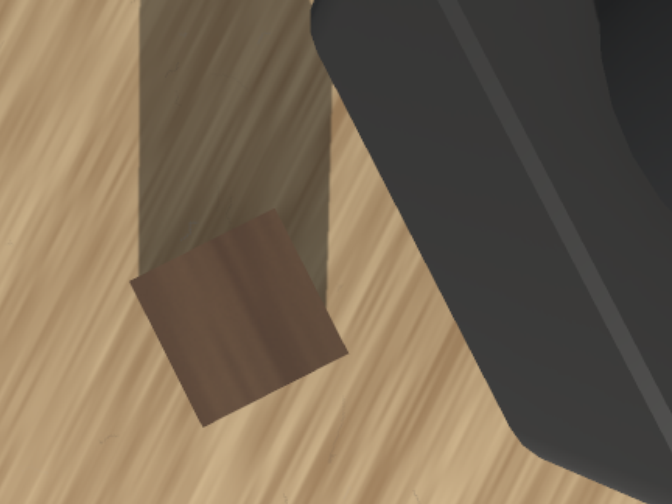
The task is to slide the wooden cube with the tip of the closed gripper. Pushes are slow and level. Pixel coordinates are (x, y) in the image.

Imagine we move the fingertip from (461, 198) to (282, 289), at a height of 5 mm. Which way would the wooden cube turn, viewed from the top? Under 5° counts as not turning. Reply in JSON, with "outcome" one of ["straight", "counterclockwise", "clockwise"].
{"outcome": "straight"}
